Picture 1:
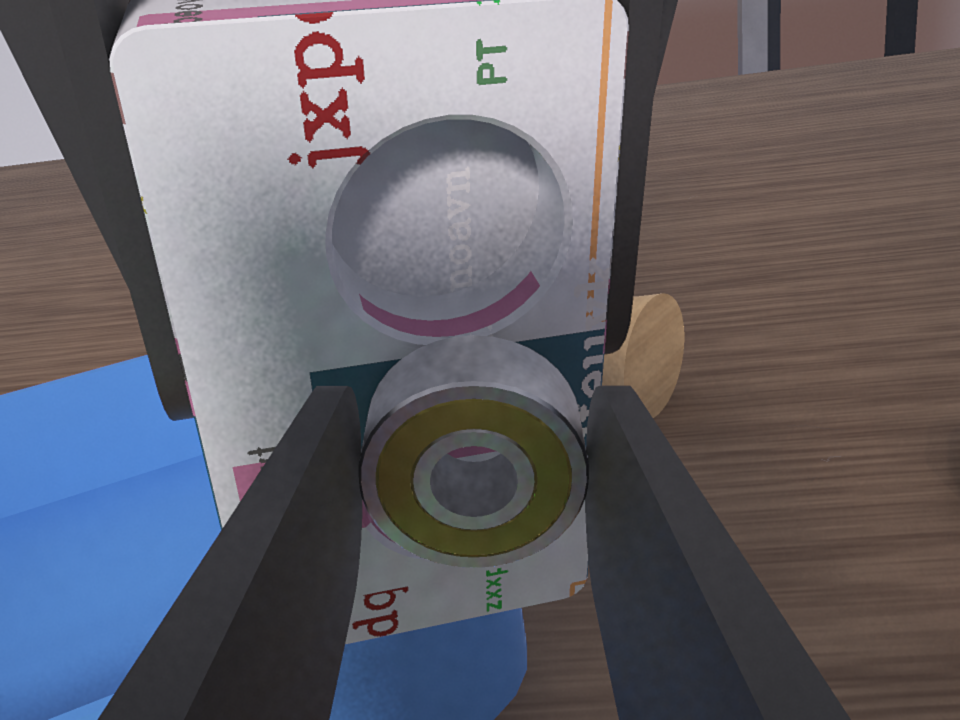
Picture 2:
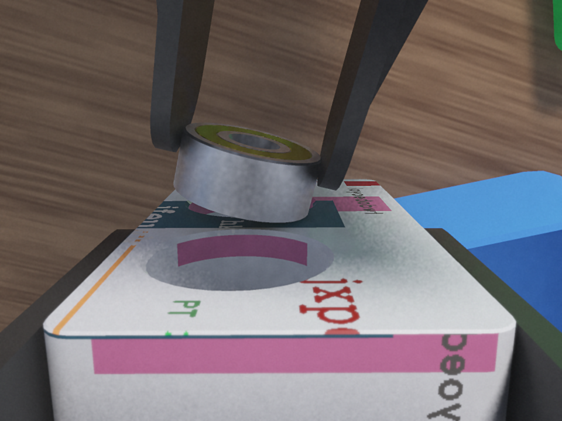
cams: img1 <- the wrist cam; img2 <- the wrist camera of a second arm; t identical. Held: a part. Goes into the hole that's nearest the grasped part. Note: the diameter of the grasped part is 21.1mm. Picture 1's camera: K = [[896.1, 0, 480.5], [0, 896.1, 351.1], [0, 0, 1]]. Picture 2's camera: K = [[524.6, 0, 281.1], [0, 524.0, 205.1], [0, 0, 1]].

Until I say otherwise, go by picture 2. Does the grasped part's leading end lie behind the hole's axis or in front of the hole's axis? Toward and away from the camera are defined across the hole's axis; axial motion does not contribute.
In front
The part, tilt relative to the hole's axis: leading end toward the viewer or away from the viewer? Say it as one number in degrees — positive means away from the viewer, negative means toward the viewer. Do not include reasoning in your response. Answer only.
6
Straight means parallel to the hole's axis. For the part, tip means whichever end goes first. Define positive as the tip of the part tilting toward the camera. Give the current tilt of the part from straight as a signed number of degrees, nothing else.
-6
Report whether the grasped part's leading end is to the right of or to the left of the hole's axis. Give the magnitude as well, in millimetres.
1.5 mm left
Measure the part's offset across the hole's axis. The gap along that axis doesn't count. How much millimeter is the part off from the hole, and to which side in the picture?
1.5 mm to the left
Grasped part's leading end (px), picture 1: (473, 429)
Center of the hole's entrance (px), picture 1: (461, 484)
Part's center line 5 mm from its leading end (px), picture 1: (473, 458)
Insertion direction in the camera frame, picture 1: [-0.24, -0.53, 0.81]
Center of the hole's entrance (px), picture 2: (251, 201)
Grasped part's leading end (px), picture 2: (242, 195)
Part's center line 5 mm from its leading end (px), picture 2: (249, 164)
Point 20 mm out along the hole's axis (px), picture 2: (249, 83)
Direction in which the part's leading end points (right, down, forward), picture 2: [-0.23, 0.93, 0.30]
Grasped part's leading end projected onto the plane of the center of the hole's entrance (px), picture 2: (242, 215)
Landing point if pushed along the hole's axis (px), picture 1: (466, 410)
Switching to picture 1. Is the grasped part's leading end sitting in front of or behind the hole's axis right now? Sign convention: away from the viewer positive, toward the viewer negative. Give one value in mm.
-9.4
